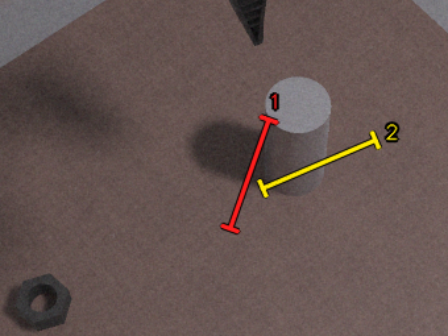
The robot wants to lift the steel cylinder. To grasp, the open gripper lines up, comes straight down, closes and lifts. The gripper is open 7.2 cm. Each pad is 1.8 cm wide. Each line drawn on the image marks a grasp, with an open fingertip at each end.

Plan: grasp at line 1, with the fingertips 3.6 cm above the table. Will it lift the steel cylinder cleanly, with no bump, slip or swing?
No.
